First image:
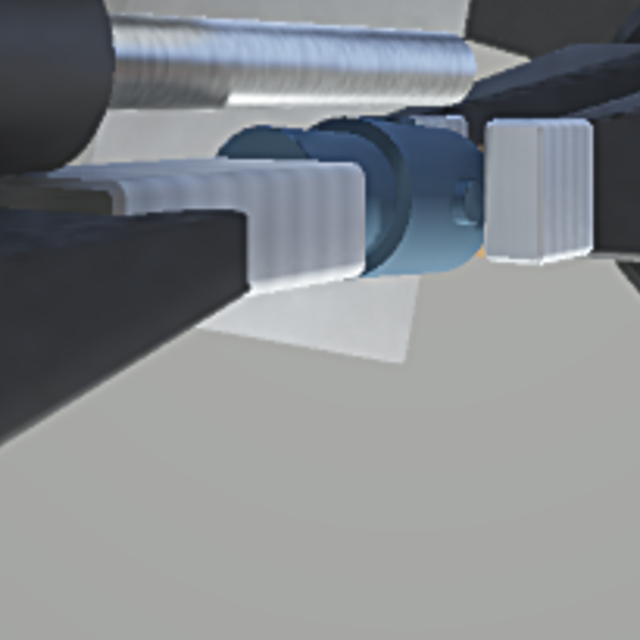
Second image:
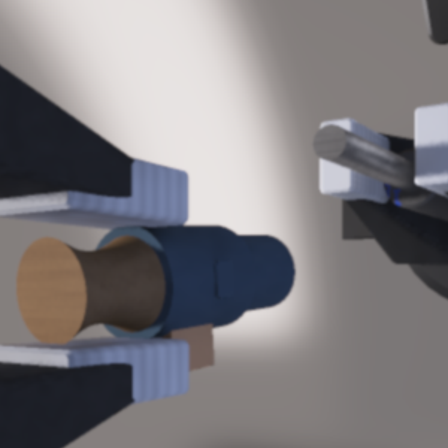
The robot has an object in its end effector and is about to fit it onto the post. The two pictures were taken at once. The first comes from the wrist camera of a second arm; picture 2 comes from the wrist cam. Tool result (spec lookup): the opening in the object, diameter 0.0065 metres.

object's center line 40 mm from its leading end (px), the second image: (93, 287)
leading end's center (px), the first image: (258, 195)
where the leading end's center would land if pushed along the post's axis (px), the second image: (270, 271)
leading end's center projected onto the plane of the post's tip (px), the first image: (244, 196)
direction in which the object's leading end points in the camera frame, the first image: [-0.49, -0.08, -0.87]
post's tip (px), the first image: (444, 68)

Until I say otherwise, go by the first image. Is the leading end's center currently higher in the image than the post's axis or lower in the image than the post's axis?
lower

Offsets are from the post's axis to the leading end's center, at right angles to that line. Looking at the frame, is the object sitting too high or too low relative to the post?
Too low
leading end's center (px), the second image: (264, 271)
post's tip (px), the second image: (329, 142)
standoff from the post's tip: 2 mm

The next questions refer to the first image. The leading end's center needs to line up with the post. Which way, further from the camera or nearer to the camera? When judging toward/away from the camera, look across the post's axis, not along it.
nearer

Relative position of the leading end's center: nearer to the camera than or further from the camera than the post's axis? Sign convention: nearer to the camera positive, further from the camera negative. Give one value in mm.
-22

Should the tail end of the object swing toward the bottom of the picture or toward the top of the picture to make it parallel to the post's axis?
up

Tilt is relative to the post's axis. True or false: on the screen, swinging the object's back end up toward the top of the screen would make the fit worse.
False
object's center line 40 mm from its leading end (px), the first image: (458, 200)

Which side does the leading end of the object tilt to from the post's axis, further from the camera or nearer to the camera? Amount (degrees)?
nearer, 5°

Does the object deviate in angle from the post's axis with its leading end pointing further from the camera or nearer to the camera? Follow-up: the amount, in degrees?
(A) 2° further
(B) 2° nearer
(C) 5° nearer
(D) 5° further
C
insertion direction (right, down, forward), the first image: [-0.56, 0.00, -0.83]
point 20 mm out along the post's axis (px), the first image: (559, 70)
